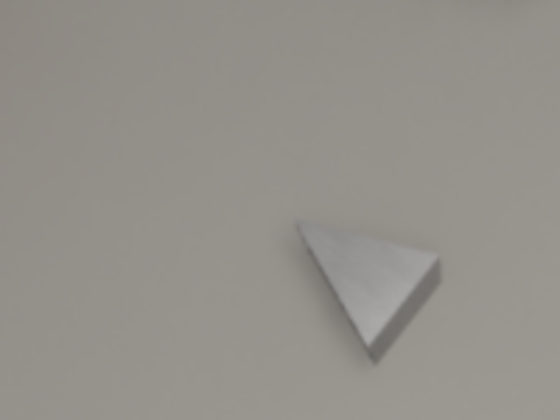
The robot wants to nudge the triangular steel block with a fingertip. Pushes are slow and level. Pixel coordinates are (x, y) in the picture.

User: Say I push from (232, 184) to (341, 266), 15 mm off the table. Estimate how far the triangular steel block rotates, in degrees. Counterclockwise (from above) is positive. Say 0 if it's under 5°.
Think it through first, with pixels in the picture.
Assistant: In the picture, it goes mostly right.
The center of mass is at (370, 286).
The push's line passes through the center of mass.
Pushing right, through the center of mass, slides it with almost no turn.
Answer: 0
